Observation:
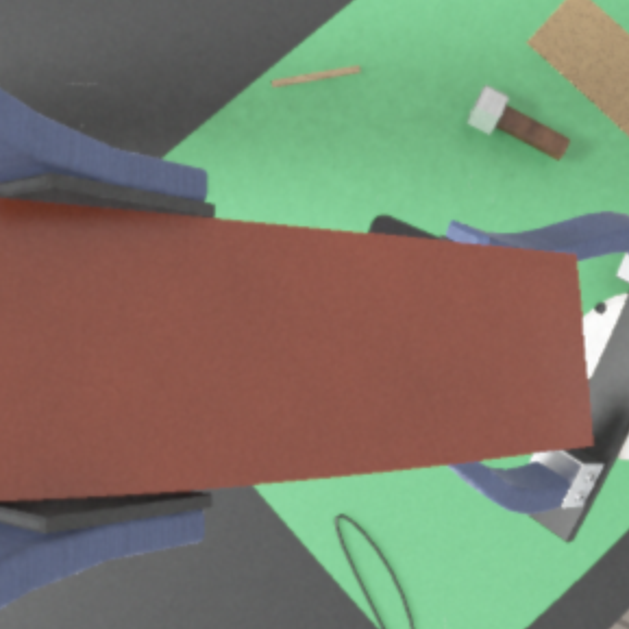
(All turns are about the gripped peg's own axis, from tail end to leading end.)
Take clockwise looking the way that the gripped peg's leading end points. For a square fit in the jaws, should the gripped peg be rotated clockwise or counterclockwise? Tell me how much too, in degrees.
Clockwise, 6°
